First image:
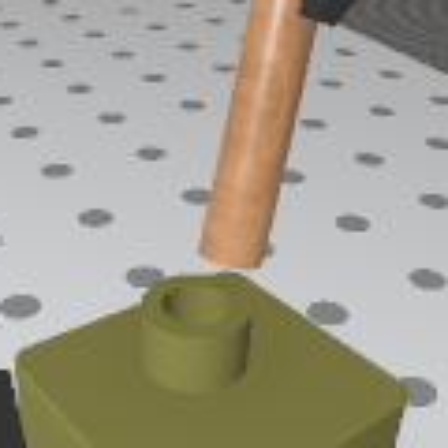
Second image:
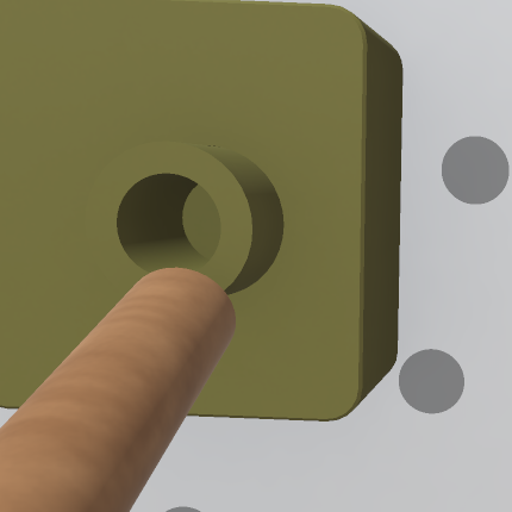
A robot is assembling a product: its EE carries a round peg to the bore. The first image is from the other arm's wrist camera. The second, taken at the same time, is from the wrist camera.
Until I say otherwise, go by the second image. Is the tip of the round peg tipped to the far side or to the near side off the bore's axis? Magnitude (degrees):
Far side, 1 degree
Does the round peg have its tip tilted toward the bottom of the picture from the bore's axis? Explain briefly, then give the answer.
Tip at [181, 316]
30 mm back along its center line: [78, 454]
If it were straight, that would be at [38, 366]
The difference has a component of 96.8 px toward the bottom of the picture
At about 11.3 px/mm, that's 96.8 / 11.3 = 8.6 mm
Its back end leans asin(8.6 / 30) = 17° that way, so its tip points toward the top of the picture
Answer: No
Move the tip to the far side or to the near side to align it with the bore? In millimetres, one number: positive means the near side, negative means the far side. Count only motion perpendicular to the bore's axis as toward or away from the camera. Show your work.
The second image: tip at [181, 316], bore at [168, 225]
The first image: tip at [230, 257], bore at [197, 304]
Let g be the gap along the axis, d the offset away from the second image's camera, and s the offset downward in the second image
s ≈ 11.0 mm
In the second image it looks 0.2 mm out along the axis: 0.4 g + 0.91 d - 0.1 s = 0.2
In the first image it looks 9.2 mm out along the axis: 0.82 g - 0.33 d + 0.47 s = 9.2
Solving: g = 4.7 mm, d = -0.6 mm
Answer: -0.6
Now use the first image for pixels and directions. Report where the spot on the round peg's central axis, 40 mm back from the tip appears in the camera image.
[276, 50]
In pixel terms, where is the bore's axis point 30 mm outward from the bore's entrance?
[205, 156]
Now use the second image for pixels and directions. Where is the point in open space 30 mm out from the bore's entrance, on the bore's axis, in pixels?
[27, 240]
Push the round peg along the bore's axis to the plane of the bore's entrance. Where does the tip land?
[197, 311]
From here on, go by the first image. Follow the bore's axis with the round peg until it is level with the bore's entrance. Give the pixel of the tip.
[228, 278]
